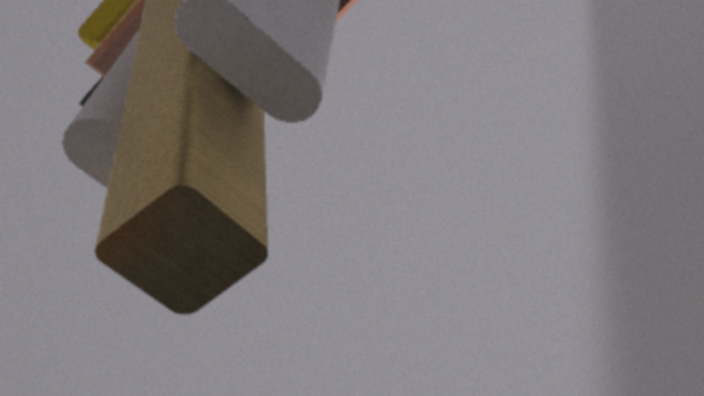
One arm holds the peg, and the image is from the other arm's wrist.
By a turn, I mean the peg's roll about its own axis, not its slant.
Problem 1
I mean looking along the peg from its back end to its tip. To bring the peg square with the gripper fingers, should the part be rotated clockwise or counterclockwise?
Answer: Clockwise
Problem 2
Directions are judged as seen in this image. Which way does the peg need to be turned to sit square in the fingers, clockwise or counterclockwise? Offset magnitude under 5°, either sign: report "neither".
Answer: Counterclockwise
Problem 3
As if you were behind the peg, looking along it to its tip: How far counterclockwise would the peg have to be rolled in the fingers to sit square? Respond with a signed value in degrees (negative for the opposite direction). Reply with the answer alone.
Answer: -8
